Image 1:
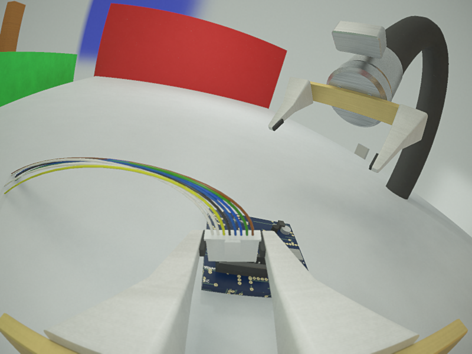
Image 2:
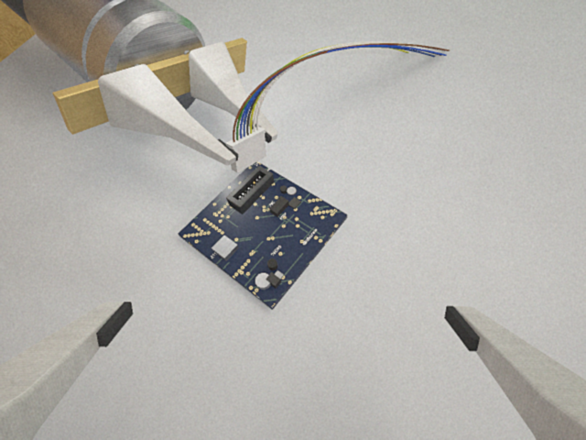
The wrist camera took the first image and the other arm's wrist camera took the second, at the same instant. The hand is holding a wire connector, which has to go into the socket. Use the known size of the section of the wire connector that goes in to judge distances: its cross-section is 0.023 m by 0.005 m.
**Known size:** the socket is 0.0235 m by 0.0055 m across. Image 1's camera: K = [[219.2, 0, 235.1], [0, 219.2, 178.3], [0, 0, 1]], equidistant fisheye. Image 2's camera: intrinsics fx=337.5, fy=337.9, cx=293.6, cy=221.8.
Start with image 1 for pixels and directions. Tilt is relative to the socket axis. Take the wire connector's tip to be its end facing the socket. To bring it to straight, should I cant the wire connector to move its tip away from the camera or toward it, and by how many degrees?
Tip toward the camera, 13°

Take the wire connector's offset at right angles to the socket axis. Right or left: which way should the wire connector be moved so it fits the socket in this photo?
right

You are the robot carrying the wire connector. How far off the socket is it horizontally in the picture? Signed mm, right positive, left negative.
-6 mm

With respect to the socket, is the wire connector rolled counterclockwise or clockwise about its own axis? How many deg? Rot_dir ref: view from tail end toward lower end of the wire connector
2° clockwise

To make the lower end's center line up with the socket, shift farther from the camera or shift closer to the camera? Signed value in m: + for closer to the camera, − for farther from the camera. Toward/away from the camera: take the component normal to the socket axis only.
-0.010

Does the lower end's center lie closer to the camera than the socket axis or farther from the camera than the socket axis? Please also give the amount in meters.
0.010 m closer
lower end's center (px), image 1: [232, 257]
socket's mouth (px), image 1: [245, 258]
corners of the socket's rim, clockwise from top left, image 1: [224, 251], [264, 257], [266, 264], [224, 258]
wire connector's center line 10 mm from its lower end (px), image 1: [232, 245]
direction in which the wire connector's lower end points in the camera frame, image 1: [-0.02, 0.83, 0.56]
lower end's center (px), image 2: [249, 163]
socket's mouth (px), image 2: [249, 185]
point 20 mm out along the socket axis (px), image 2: [242, 162]
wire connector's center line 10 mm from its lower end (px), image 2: [247, 147]
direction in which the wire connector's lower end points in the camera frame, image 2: [0.02, 0.74, 0.67]
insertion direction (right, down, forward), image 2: [0.07, 0.51, 0.86]
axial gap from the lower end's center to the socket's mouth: 0.006 m
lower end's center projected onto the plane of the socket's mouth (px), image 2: [251, 169]
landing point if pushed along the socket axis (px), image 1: [229, 265]
